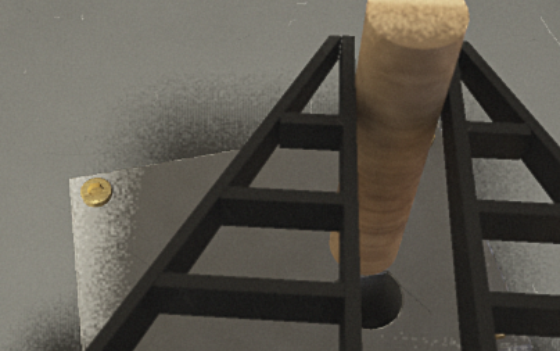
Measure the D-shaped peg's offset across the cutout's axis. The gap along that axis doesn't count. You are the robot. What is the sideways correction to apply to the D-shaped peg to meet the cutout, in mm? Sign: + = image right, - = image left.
+2.5 mm
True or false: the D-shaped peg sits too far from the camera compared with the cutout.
False
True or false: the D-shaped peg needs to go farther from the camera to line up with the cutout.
True
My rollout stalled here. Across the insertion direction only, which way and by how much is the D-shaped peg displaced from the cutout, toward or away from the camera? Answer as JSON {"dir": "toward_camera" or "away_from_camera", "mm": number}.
{"dir": "toward_camera", "mm": 1.3}
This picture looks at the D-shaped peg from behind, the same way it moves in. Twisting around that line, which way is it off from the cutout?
Clockwise.
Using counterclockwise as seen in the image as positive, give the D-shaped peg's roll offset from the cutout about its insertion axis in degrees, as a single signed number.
-15
